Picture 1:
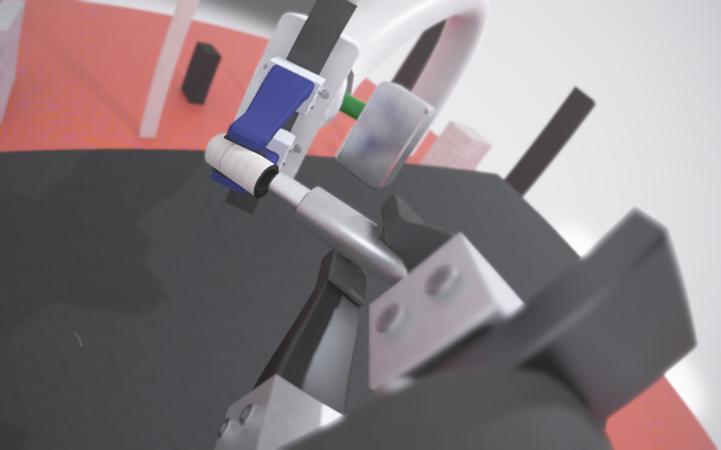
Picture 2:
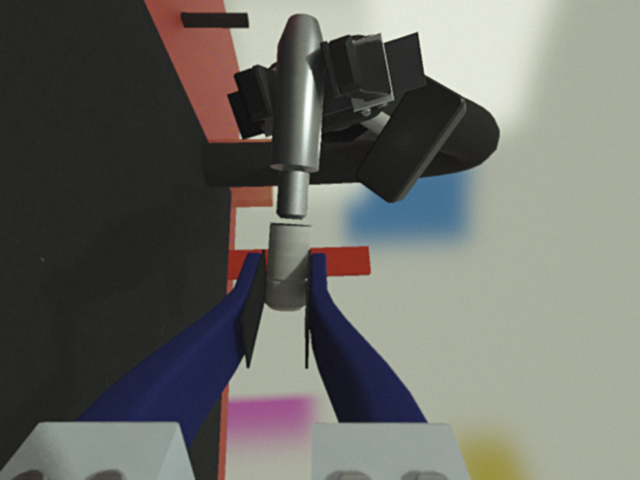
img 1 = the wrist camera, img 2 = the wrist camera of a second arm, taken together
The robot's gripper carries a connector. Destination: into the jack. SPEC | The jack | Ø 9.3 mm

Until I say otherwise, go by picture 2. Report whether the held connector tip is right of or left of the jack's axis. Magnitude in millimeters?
0.0 mm
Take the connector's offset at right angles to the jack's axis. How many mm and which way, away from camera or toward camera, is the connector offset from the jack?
2.0 mm toward the camera.
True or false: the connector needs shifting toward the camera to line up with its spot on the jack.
False
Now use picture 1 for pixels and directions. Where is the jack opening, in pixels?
[266, 181]
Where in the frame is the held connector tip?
[273, 182]
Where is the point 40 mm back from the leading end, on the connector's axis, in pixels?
[378, 251]
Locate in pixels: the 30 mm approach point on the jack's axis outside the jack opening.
[344, 232]
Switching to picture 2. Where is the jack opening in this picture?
[290, 224]
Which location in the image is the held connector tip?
[291, 219]
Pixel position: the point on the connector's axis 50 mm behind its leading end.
[302, 34]
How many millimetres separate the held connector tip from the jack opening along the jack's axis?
1.5 mm
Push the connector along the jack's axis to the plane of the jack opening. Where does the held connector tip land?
[290, 224]
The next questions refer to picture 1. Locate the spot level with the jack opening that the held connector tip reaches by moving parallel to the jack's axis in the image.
[270, 179]
